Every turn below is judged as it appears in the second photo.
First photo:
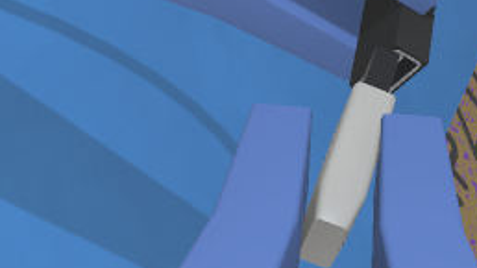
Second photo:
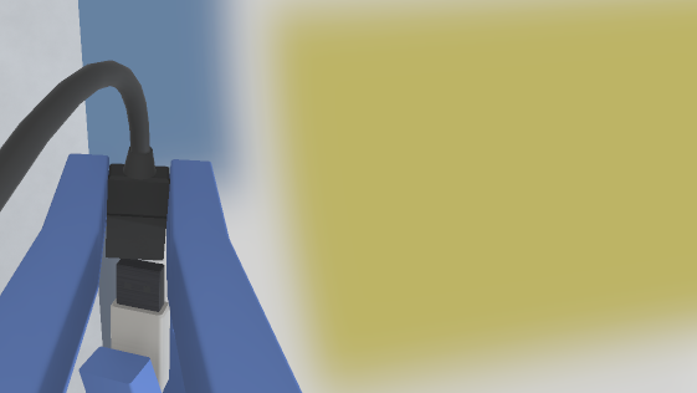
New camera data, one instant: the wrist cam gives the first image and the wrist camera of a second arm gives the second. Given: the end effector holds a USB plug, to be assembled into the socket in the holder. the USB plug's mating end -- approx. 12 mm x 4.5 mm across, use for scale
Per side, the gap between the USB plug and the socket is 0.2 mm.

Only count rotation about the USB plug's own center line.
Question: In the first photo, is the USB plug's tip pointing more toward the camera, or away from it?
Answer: Away
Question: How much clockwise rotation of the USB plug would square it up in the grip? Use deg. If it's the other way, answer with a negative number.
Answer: 14
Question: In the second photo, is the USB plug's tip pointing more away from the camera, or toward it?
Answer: Toward
